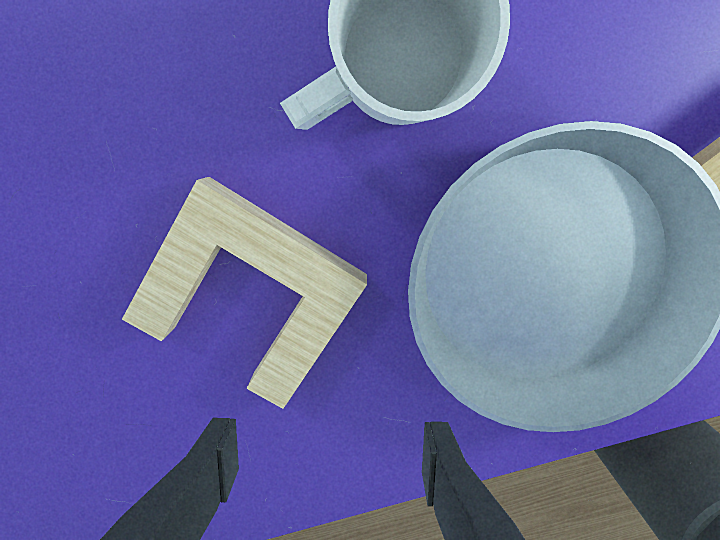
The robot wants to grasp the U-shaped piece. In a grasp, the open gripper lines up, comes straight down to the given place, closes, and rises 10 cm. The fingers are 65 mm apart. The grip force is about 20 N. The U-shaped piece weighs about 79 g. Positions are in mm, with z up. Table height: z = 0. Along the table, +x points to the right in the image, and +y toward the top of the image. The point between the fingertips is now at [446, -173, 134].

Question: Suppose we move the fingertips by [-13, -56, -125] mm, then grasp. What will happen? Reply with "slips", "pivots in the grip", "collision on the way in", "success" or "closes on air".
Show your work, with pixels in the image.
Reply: Open fingertips: [274, 396] and [376, 398]
Their height above the table: 8 mm
Way in: a finger hits the U-shaped piece at [269, 393].
Answer: collision on the way in

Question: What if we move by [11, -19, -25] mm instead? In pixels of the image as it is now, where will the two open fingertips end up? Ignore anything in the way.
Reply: [283, 445] and [440, 448]

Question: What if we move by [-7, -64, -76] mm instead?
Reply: [268, 459] and [389, 461]

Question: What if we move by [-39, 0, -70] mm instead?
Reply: [194, 354] and [326, 356]

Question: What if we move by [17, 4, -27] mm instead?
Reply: [296, 393] and [457, 395]

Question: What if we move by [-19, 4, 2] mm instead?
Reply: [181, 436] and [369, 440]
